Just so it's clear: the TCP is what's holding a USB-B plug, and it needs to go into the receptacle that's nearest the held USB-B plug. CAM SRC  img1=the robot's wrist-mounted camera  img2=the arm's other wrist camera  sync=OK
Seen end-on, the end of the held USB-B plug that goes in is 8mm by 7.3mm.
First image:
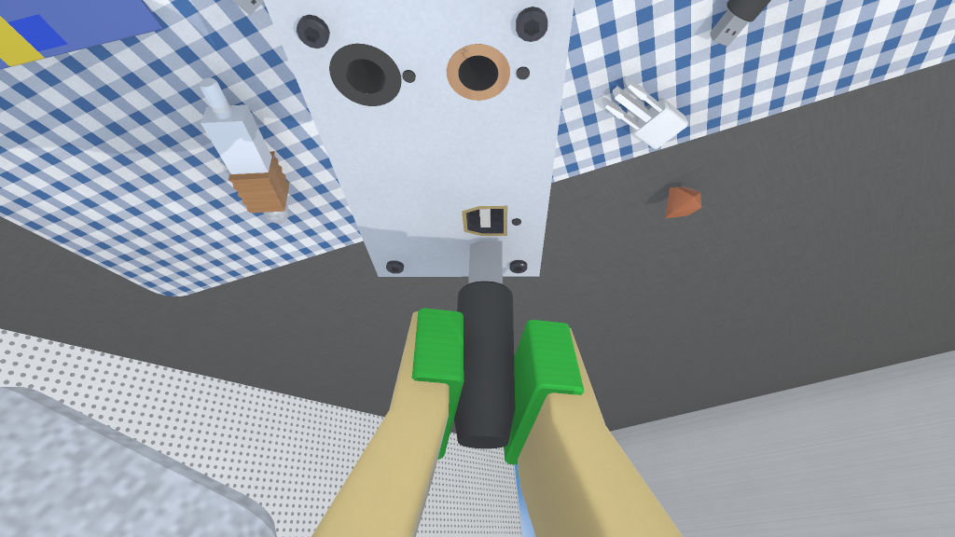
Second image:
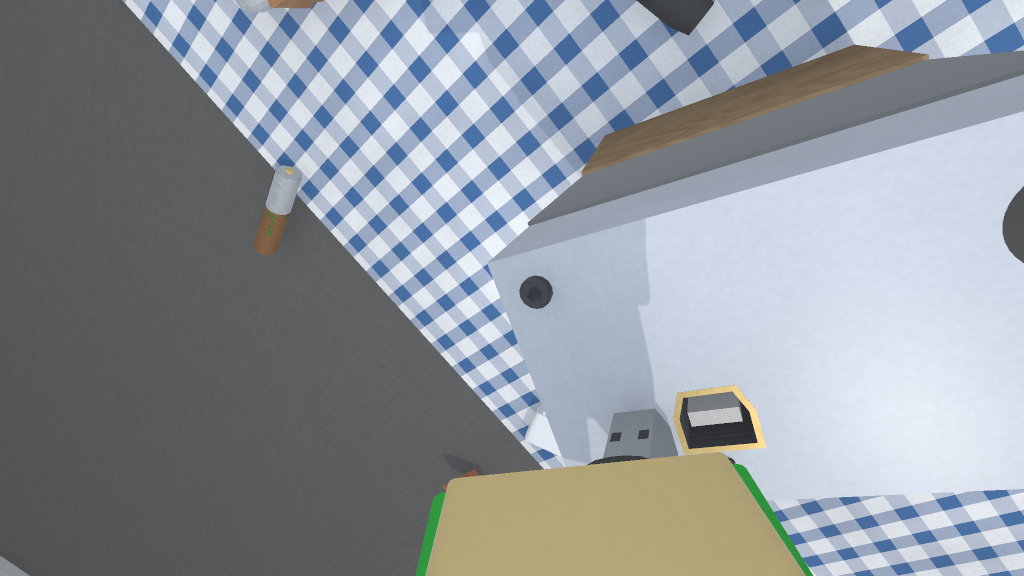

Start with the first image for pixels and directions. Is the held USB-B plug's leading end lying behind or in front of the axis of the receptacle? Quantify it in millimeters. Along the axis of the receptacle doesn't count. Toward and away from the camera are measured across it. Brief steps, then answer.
The first image: tip at (486, 250), receptacle at (485, 221)
The second image: tip at (641, 432), receptacle at (714, 420)
Let g be the gap along the axis, d the offset away from the first image's camera, and s the offset to the right in the first image
s ≈ 0.3 mm
In the first image it looks 6.7 mm out along the axis: 0.79 g + 0.62 d = 6.7
In the second image it looks -9.4 mm across the axis (right is positive): -0.99 d + 0.14 s = -9.4
Solving: g = 1.0 mm, d = 9.5 mm
Final answer: behind, 9.5 mm

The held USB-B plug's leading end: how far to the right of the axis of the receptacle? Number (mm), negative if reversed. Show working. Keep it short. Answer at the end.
Tip at (486, 250), receptacle at (485, 221)
Gap along the axis ≈ 1.0 mm
Pushed straight in, it lands at (486, 247)
Its miss has a component of 1.5 px to the right
Scale that way ≈ 4.45 px/mm
Offset = 1.5 / 4.45 = 0.3 mm
Final answer: 0.3

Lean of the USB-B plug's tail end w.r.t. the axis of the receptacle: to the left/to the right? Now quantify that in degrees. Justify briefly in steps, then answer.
Tip at (486, 250)
30 mm back along its center line: (484, 375)
If it were straight, that would be at (484, 375)
The difference has a component of 0.0 px to the left
At about 5.06 px/mm, that's 0.0 / 5.06 = 0.0 mm
Its tail end leans asin(0.0 / 30) = 0° that way
Final answer: 0°
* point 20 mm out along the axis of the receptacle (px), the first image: (483, 303)
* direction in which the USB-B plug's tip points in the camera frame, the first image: [0.03, -0.84, 0.54]
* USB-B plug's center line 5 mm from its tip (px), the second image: (637, 456)
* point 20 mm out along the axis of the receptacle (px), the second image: (722, 543)
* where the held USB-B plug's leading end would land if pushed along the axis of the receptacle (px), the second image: (642, 428)

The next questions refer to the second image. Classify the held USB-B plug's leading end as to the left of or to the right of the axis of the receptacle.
left

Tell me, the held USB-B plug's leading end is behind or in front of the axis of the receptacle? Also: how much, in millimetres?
behind, 2.7 mm

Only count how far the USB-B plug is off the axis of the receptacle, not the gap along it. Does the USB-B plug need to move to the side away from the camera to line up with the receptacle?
No
